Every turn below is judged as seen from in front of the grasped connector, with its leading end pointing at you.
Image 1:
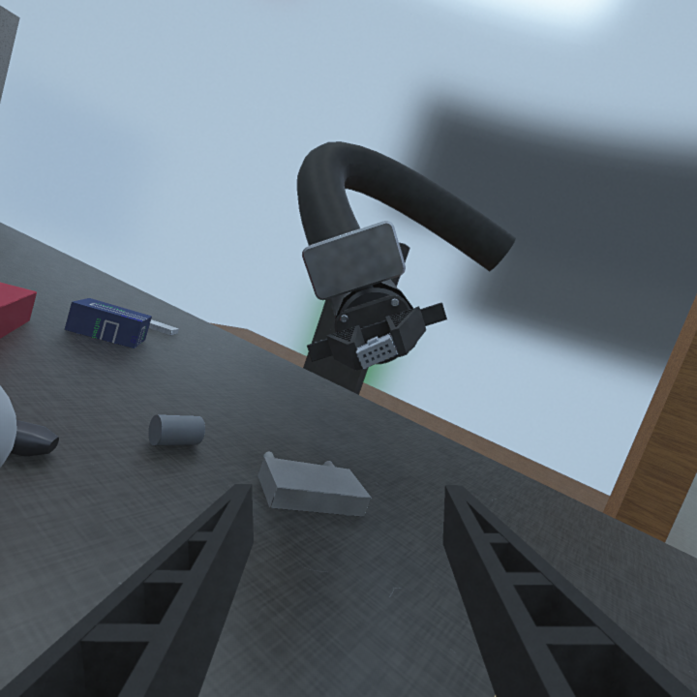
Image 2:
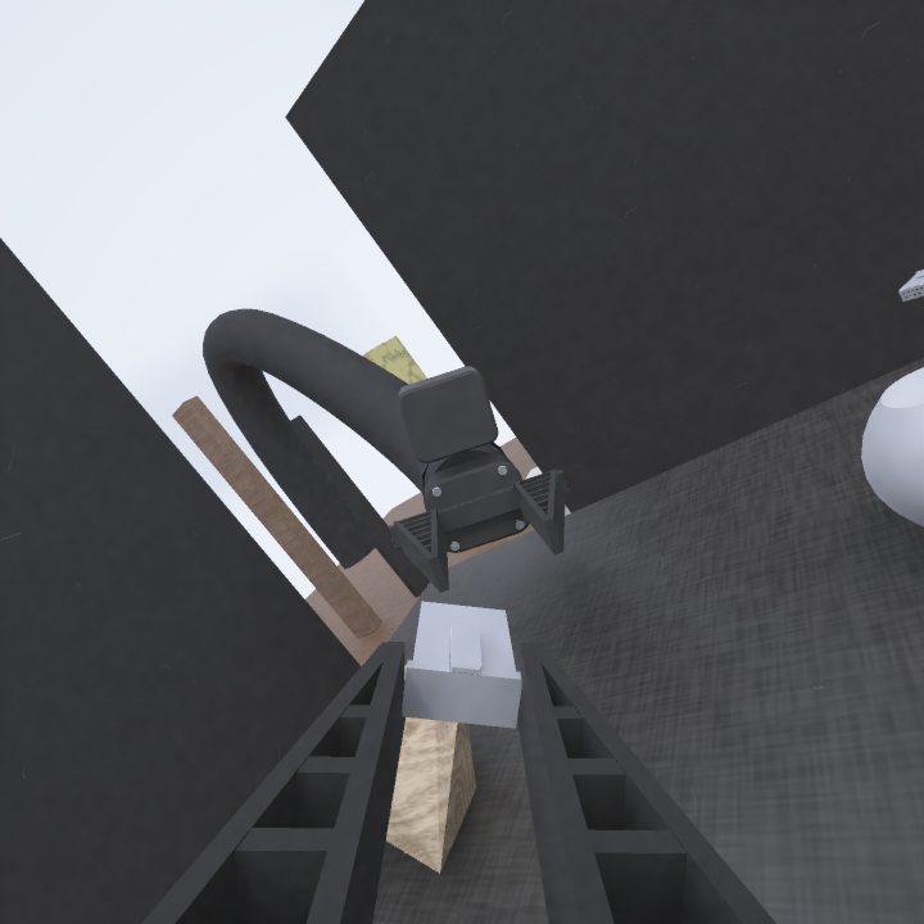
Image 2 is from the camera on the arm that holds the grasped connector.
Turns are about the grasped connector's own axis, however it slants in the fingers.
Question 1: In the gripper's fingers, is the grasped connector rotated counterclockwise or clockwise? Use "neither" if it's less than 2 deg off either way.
Counterclockwise
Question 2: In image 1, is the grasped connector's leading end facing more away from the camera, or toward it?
Toward
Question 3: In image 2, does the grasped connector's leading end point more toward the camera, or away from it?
Away
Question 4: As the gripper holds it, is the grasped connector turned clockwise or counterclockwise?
Counterclockwise
